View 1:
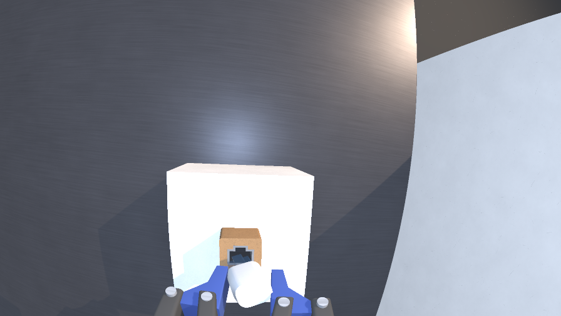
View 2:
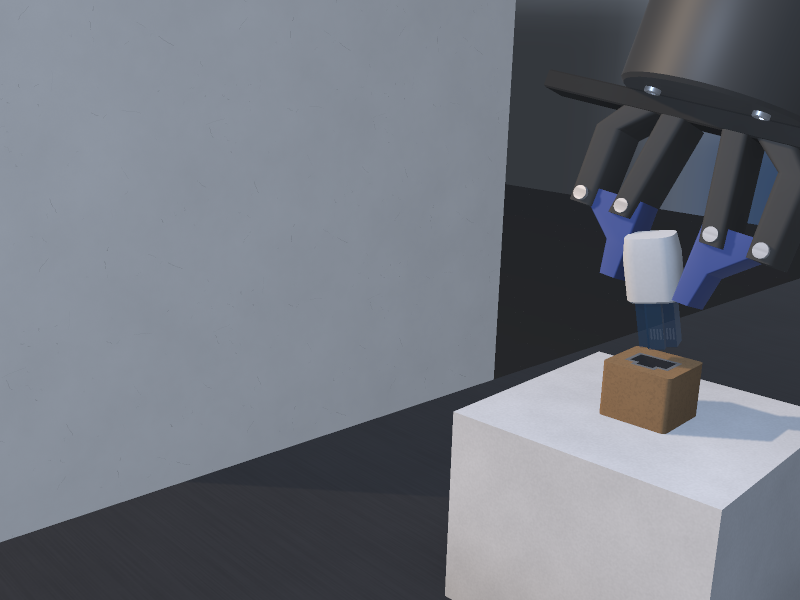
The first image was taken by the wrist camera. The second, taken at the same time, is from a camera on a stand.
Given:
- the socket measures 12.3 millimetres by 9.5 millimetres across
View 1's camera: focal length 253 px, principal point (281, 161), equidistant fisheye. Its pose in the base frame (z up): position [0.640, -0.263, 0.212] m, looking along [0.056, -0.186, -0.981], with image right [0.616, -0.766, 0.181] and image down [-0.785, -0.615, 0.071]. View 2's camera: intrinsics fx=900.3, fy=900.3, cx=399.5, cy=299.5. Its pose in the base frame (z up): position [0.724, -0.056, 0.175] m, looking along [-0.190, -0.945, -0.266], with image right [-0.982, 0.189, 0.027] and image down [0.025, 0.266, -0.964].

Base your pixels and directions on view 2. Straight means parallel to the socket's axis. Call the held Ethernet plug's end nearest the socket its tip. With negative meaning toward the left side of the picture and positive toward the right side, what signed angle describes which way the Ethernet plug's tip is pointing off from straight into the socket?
+11°

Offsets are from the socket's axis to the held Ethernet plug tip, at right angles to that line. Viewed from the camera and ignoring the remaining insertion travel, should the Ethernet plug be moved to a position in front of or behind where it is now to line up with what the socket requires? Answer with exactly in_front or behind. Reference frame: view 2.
in_front

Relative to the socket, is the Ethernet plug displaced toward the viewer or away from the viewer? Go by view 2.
Away from the viewer

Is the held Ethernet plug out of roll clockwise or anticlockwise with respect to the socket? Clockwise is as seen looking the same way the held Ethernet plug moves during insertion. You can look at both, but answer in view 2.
Anticlockwise

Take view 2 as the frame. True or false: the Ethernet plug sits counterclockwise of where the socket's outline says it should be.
True.
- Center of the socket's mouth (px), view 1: (240, 257)
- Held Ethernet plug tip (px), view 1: (239, 264)
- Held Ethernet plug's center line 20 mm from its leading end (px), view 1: (246, 279)
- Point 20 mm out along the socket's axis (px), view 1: (241, 274)
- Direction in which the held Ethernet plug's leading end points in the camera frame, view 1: [-0.33, 0.04, 0.94]
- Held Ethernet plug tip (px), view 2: (660, 344)
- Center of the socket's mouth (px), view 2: (653, 361)
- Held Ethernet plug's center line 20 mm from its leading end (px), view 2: (654, 282)
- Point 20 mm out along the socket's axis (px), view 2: (660, 300)
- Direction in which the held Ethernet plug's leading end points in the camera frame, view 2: [0.16, 0.96, 0.24]
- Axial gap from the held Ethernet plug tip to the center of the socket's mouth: 5.6 mm
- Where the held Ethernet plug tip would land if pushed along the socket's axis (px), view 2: (658, 361)
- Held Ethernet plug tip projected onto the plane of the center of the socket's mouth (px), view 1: (238, 259)

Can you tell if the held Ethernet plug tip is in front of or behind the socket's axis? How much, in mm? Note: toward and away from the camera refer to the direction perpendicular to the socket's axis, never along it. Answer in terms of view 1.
1.5 mm behind

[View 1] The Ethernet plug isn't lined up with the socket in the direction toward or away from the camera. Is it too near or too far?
Too far
